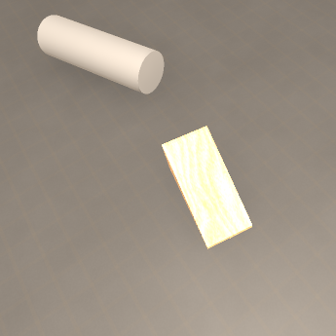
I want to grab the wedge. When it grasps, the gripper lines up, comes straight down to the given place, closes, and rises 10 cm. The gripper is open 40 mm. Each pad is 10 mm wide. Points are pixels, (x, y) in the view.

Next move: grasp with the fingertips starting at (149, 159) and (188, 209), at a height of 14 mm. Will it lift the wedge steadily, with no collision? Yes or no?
No
